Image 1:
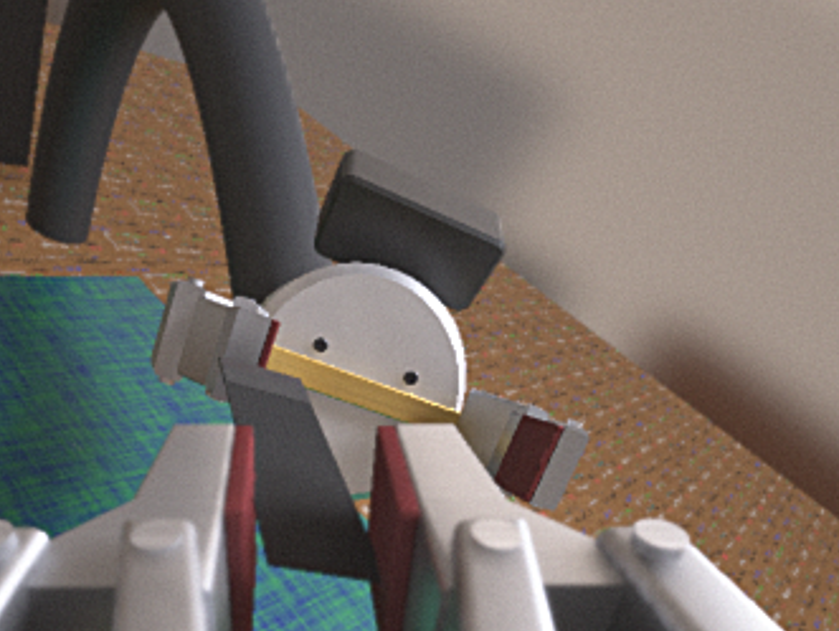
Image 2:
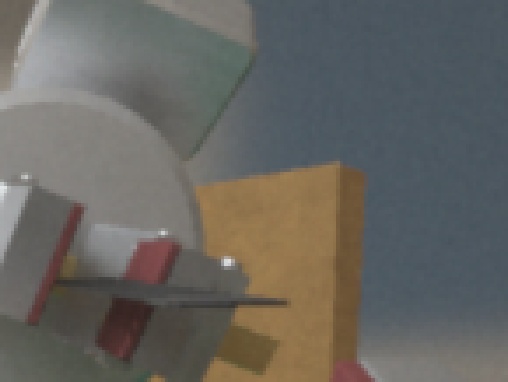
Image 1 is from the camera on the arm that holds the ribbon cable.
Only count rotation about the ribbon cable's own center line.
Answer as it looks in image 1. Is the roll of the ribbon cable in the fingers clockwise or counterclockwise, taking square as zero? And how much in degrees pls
Clockwise, 21 deg

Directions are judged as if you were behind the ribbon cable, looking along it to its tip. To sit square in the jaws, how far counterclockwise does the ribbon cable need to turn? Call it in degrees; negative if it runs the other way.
21

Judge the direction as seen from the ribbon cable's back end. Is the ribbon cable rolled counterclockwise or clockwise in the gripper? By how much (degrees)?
Clockwise, 21 deg
